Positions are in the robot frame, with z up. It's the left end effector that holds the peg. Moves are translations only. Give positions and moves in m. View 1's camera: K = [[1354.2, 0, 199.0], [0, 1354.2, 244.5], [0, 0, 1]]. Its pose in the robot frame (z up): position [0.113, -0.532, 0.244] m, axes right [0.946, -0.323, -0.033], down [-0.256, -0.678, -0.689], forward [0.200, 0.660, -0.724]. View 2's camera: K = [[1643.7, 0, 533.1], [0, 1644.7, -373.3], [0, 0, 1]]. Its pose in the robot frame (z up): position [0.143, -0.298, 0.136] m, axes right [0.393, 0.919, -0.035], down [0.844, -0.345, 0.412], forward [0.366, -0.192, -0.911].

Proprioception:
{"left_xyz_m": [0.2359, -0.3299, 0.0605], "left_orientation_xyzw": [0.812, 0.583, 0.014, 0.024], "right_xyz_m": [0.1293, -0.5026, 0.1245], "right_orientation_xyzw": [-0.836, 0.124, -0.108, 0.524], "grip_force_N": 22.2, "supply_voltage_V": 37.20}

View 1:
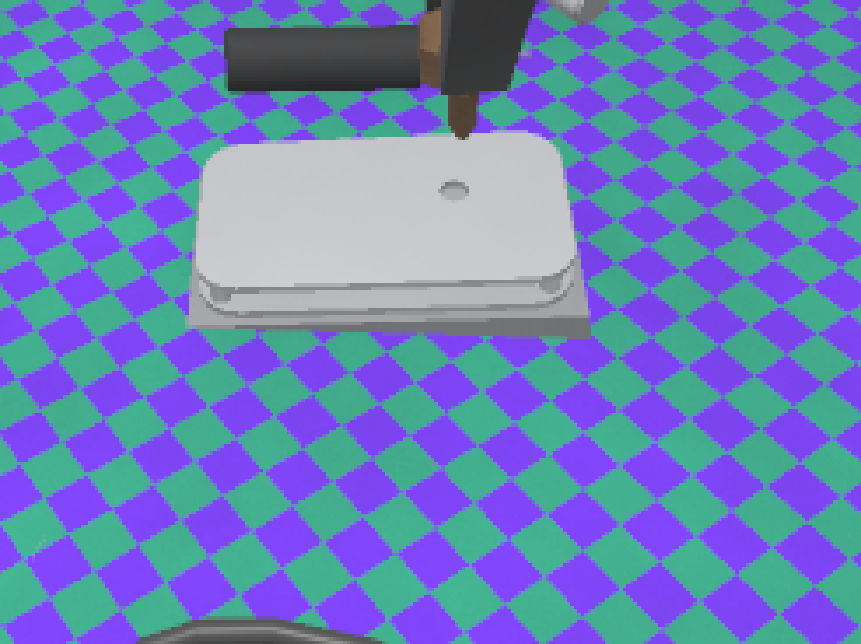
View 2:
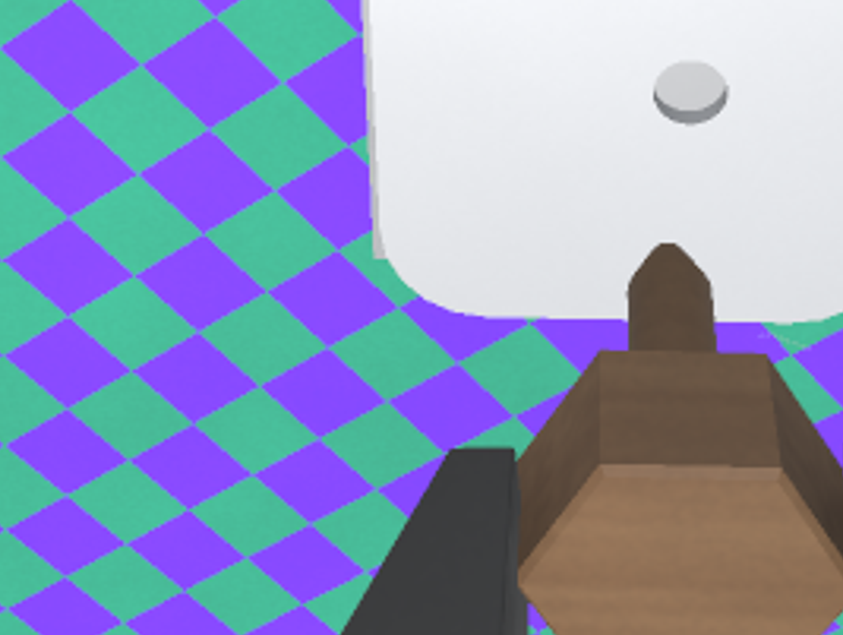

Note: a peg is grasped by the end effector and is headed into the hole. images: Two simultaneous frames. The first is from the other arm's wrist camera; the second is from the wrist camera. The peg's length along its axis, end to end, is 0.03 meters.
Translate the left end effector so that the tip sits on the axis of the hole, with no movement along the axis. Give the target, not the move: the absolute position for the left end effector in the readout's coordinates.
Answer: [0.2358, -0.3267, 0.0604]
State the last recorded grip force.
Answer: 22.2 N
